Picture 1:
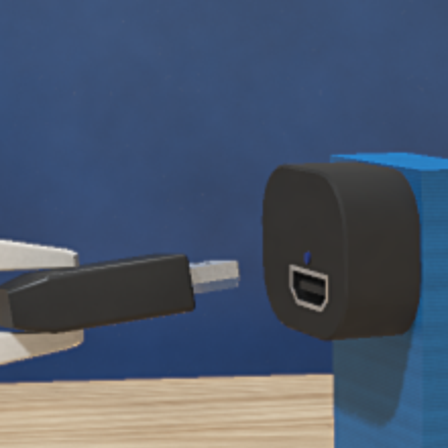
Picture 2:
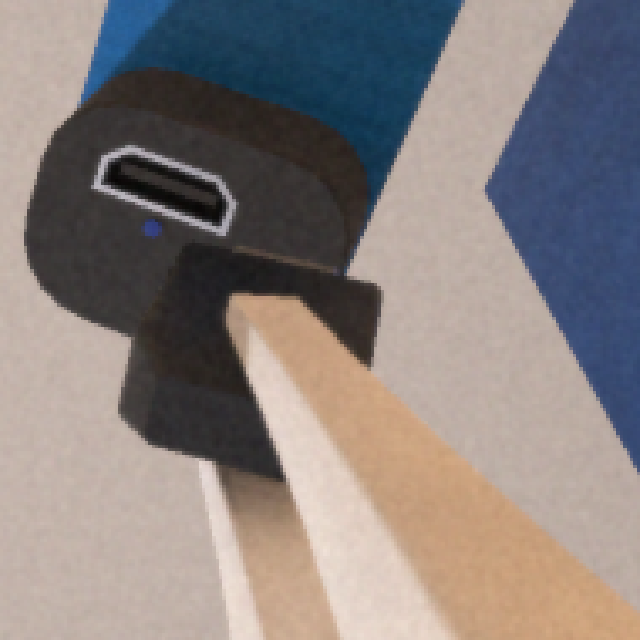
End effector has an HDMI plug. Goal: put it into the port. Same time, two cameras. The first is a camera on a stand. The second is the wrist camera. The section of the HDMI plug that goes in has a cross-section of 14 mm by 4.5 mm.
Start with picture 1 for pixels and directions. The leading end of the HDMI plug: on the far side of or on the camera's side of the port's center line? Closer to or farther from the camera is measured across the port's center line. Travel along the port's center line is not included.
far side

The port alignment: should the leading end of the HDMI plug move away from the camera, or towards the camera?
towards

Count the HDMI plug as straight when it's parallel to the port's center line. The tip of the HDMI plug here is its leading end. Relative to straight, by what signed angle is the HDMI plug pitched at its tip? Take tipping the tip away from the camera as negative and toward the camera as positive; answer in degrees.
+4°

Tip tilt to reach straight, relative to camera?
4° away from the camera.

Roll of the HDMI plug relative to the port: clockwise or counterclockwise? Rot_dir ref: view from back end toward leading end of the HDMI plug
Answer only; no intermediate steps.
counterclockwise
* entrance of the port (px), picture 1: [309, 288]
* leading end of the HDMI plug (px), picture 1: [227, 273]
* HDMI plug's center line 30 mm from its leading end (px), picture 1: [55, 300]
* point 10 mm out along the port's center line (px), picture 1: [253, 292]
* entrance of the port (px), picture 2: [166, 186]
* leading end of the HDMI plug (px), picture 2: [282, 275]
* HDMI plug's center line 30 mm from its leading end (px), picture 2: [242, 388]
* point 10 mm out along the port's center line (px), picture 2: [141, 218]
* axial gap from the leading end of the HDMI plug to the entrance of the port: 8.5 mm
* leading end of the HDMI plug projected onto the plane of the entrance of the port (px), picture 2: [297, 245]
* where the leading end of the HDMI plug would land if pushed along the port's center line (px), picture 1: [273, 270]

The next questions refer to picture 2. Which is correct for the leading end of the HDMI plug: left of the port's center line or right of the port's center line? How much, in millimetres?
right, 15.1 mm

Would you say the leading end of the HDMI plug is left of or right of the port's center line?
right
